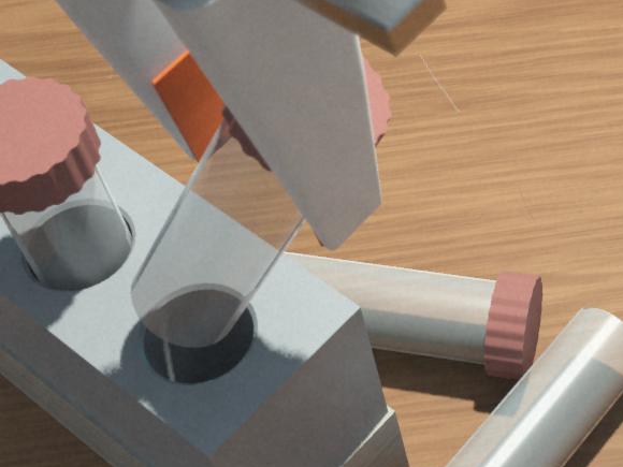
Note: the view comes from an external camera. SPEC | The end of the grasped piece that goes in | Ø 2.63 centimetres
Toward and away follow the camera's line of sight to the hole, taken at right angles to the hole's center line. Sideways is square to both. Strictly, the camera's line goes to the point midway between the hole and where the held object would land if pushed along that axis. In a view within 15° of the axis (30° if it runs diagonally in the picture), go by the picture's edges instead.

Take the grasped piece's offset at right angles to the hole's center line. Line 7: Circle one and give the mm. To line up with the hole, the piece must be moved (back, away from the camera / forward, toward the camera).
Forward, toward the camera, 2.7 mm
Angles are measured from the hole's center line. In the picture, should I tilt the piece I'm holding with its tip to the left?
No
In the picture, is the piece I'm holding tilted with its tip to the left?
Yes
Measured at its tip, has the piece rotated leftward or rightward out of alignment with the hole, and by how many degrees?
Leftward, 30°
